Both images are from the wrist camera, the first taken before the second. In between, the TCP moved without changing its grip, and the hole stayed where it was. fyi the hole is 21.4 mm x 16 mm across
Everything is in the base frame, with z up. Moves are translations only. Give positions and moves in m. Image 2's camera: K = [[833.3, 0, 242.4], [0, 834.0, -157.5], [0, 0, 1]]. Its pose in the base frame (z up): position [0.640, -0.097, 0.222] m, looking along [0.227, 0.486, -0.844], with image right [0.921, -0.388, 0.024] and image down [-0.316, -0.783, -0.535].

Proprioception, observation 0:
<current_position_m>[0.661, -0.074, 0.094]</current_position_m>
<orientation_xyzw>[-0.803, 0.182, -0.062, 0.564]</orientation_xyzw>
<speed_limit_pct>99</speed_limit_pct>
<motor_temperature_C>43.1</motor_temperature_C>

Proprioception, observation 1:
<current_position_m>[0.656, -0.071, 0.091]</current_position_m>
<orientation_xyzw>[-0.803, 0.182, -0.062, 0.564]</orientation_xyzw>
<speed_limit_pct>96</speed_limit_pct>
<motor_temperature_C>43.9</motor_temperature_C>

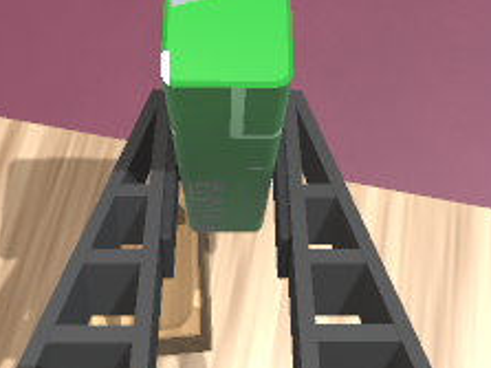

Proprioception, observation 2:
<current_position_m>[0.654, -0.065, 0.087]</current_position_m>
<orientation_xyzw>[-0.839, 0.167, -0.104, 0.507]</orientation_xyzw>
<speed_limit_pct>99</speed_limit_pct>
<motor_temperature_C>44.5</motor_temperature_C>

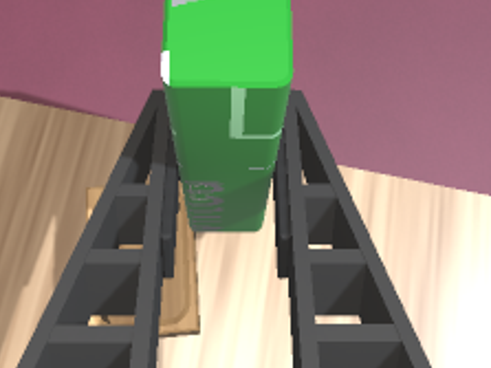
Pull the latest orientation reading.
[-0.839, 0.167, -0.104, 0.507]
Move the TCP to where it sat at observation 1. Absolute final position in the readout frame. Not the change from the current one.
[0.656, -0.071, 0.091]
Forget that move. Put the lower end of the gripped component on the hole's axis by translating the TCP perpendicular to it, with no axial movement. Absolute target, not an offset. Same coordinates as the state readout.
[0.634, -0.071, 0.087]
